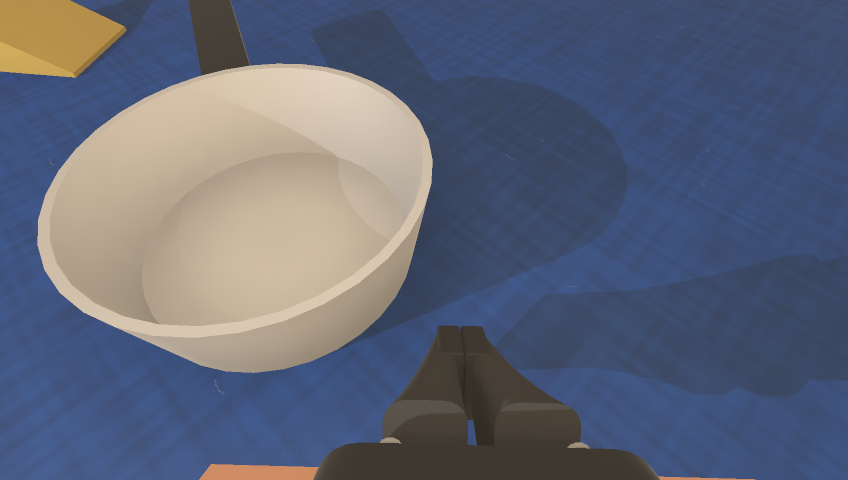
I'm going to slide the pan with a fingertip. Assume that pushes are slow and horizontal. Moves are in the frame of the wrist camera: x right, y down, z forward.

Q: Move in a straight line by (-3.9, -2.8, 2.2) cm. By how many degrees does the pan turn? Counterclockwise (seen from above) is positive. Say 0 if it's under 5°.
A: 0

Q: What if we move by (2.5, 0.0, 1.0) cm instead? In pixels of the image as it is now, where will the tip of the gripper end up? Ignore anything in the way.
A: (525, 347)

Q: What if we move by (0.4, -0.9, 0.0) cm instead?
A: (471, 327)

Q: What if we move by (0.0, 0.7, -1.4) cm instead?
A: (462, 386)

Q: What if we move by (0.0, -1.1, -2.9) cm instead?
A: (467, 341)

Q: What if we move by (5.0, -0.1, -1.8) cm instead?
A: (626, 366)

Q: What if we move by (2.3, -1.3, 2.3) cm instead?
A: (513, 305)
